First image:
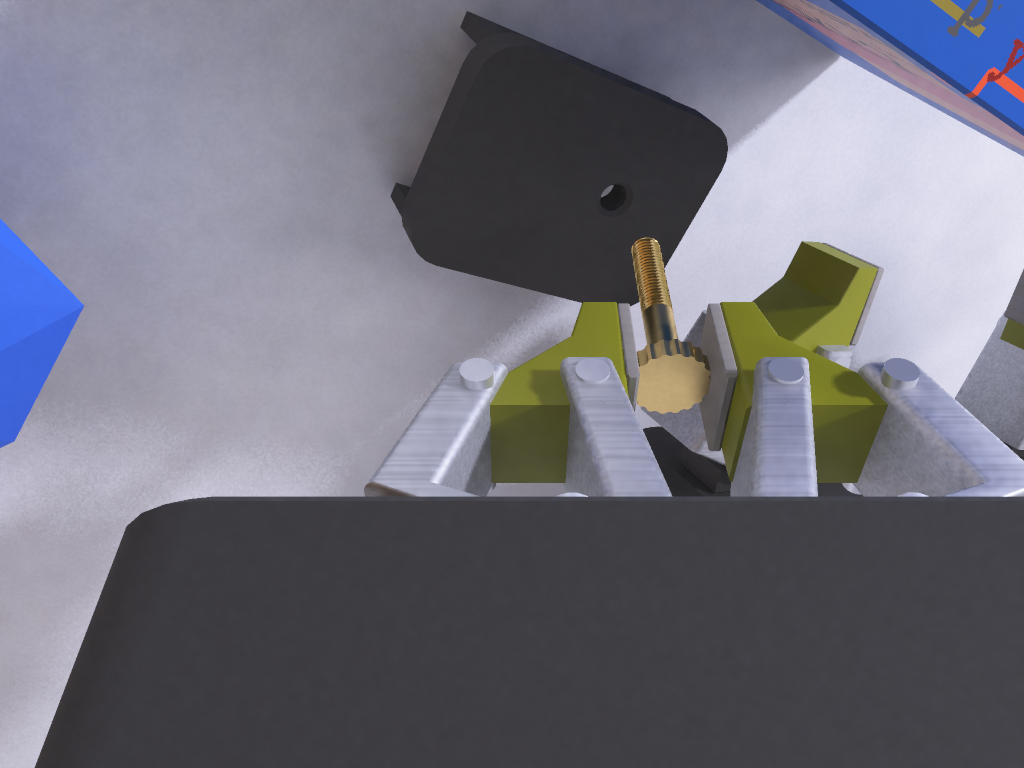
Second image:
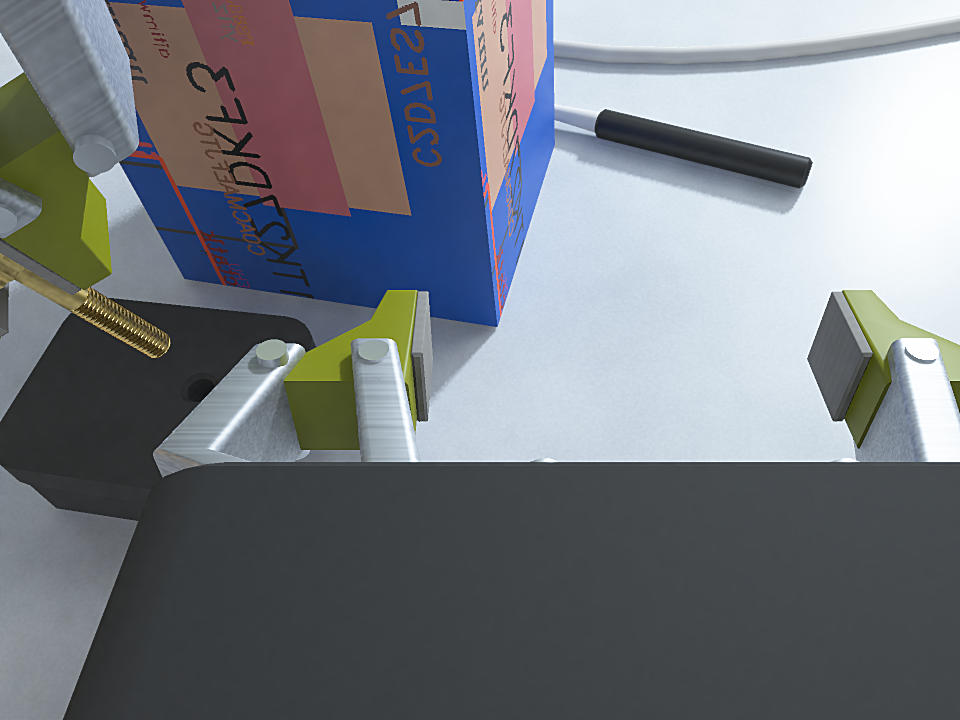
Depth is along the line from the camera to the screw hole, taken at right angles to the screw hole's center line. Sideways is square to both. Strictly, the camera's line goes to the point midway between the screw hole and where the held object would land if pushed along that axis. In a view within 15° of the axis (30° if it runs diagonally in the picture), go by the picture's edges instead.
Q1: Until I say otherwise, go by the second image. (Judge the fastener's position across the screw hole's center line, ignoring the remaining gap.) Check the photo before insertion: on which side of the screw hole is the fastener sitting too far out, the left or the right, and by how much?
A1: The left, 1.8 mm
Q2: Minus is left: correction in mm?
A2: 1.8 mm
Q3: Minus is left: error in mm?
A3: -1.8 mm
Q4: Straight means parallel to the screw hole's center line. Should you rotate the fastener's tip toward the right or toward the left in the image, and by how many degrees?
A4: Toward the left, 20°
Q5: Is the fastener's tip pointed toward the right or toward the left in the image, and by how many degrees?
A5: Toward the right, 20°
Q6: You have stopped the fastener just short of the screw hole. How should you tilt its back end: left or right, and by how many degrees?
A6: Right, 20°
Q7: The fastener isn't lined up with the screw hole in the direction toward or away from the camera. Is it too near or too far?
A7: Too near
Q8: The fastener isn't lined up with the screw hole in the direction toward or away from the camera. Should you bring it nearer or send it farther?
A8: Farther
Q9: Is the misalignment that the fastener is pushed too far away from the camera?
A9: No
